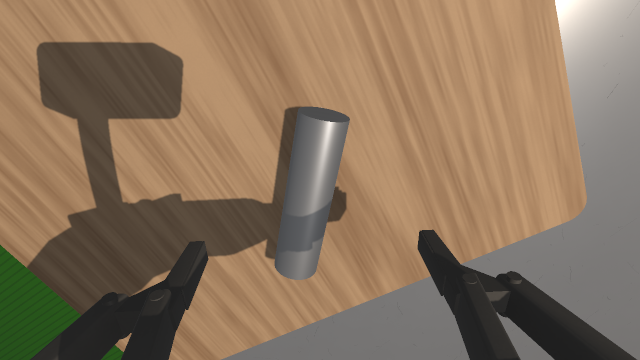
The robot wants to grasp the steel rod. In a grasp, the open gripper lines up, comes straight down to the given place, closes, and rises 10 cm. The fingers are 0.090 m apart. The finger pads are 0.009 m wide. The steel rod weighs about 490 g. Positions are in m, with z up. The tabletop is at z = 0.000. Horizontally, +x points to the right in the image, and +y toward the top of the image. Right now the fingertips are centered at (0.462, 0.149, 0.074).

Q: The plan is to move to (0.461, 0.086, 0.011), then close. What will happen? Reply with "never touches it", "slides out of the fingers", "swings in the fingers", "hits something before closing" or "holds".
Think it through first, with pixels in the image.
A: Open fingertips: (243, 268) and (376, 262)
Their height above the table: 0.011 m
Way in: clear.
The fingers overlap it by 0.017 m from their tips.
They meet a corner or a slope.
That's too steep for friction to hold.
Answer: slides out of the fingers

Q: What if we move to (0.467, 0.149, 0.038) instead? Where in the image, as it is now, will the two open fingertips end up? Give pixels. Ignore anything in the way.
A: (234, 207) and (406, 199)

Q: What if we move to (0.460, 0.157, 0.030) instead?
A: (223, 186) and (392, 178)

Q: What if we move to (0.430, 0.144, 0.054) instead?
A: (150, 233) and (339, 224)

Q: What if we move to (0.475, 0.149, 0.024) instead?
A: (254, 194) and (415, 187)

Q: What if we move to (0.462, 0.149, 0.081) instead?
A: (201, 261) and (423, 250)

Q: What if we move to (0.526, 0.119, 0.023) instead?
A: (343, 235) and (489, 228)

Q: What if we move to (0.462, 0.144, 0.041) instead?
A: (224, 218) and (397, 210)
